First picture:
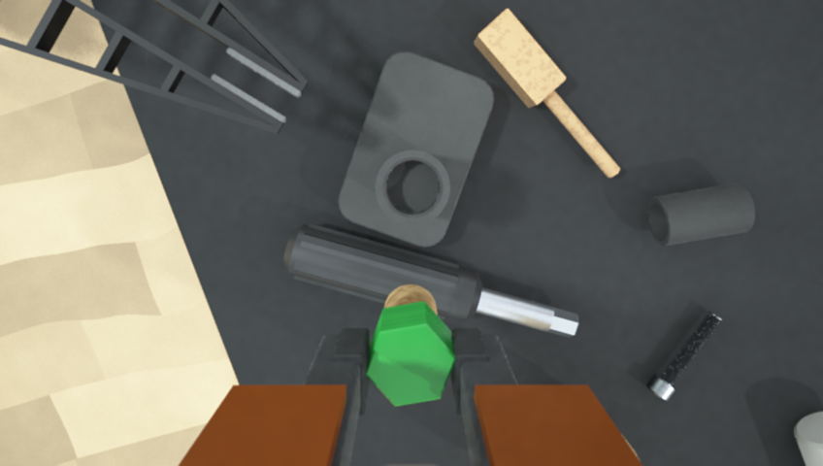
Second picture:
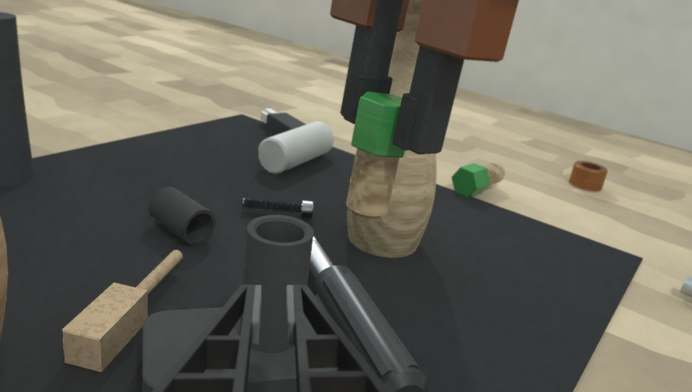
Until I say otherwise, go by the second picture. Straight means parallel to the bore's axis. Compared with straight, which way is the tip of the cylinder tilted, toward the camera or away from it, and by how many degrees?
Toward the camera, 2°

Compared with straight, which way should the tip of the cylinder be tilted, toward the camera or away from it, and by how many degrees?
Away from the camera, 2°

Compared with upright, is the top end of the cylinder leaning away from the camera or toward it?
away

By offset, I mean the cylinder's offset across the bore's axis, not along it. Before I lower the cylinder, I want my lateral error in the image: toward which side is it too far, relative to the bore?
The right.

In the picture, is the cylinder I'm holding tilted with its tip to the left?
Yes

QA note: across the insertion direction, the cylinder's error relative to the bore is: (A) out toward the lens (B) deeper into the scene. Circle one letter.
B
